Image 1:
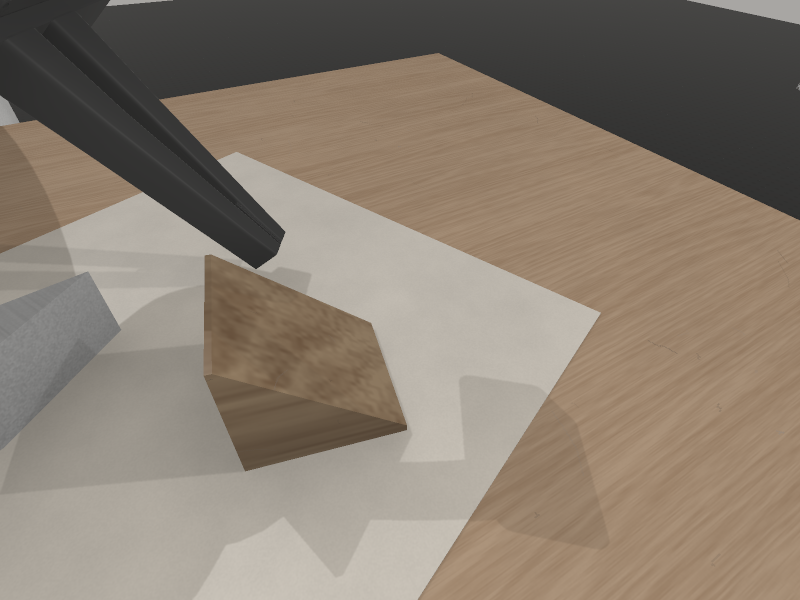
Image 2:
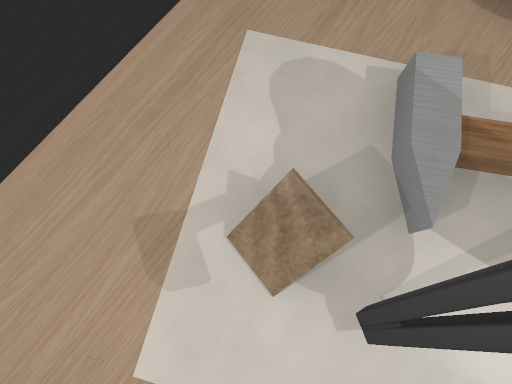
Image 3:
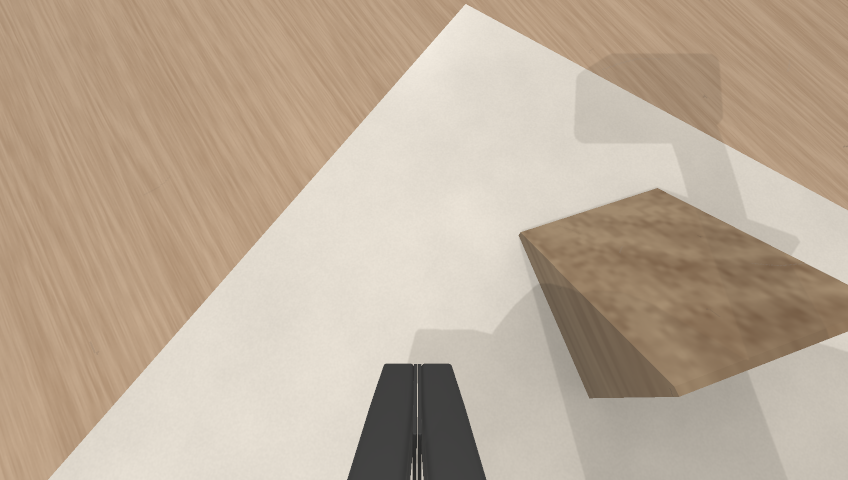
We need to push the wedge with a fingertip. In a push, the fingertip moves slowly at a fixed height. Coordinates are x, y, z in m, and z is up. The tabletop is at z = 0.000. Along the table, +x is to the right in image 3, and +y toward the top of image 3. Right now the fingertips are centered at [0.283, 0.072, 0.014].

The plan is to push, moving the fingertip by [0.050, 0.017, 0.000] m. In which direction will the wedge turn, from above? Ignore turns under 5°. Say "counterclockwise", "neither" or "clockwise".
neither

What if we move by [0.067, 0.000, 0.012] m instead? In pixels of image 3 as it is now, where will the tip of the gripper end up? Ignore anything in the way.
[689, 384]
